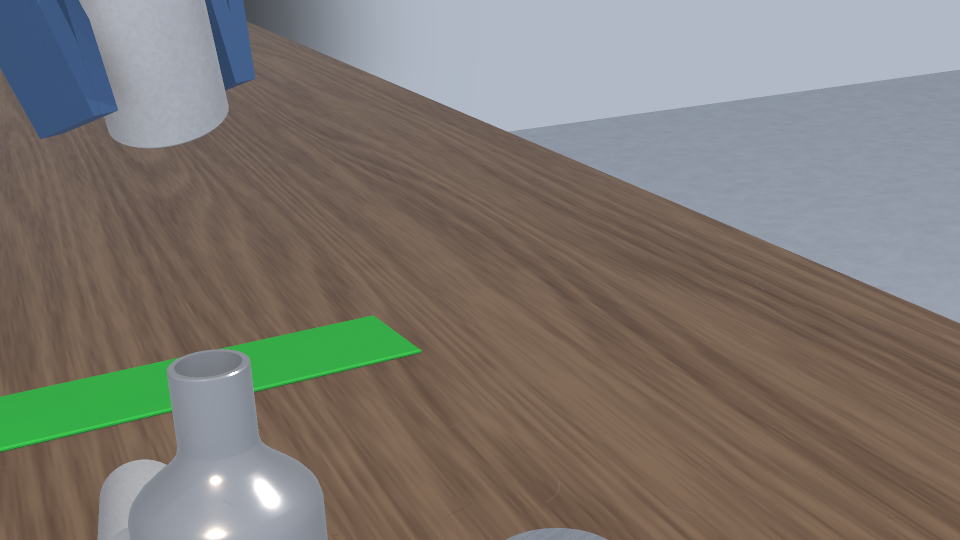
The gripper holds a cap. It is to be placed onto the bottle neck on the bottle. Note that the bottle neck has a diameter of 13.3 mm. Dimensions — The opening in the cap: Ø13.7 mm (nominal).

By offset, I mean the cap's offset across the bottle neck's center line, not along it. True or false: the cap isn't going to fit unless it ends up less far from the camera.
True
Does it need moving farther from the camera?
No.
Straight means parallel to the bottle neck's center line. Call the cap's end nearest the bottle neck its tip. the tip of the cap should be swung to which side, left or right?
left
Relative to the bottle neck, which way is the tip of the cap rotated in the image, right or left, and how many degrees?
Right, 6.1 degrees
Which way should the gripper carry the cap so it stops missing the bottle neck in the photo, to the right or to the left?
It should carry it to the right.
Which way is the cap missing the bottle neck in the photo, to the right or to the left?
It's missing it to the left.
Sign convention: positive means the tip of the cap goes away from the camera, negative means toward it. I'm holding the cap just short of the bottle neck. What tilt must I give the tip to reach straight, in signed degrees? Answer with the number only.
-16.7
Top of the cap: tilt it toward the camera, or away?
Away
